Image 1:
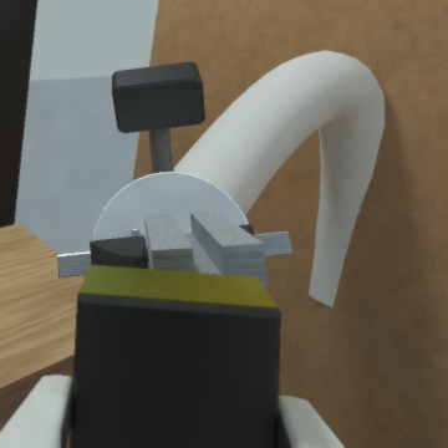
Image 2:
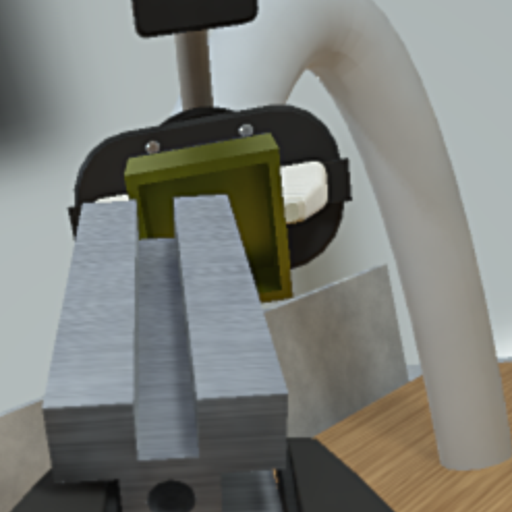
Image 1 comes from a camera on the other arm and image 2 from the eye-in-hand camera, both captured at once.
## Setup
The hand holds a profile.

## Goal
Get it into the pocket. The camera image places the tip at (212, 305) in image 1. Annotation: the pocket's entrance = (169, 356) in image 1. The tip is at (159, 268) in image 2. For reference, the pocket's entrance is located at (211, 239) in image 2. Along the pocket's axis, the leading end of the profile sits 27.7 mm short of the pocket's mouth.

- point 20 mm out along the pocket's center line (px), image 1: (166, 324)
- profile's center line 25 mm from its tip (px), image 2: (161, 314)
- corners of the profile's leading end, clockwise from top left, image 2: (82, 203), (226, 194), (228, 328), (97, 336)
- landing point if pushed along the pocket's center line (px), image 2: (161, 234)
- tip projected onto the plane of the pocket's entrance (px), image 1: (225, 345)
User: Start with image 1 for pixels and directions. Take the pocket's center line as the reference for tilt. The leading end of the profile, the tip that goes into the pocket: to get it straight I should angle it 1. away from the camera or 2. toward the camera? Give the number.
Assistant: 1
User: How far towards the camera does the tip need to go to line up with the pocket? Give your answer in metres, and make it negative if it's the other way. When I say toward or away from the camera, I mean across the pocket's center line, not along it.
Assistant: -0.0003
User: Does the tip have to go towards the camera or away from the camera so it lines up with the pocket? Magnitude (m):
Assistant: 0.0003 m away
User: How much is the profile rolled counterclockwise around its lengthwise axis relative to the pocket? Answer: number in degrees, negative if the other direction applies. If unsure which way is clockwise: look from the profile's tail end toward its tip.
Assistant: -7
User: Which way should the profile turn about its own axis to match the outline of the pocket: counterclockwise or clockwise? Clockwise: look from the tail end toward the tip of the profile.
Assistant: counterclockwise
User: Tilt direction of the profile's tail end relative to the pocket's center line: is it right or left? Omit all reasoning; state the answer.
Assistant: left
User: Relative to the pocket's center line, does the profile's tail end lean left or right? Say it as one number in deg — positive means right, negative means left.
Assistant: -2
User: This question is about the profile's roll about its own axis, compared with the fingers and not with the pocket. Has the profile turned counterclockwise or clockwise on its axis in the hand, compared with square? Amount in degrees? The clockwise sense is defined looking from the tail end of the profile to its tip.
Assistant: 3° counterclockwise
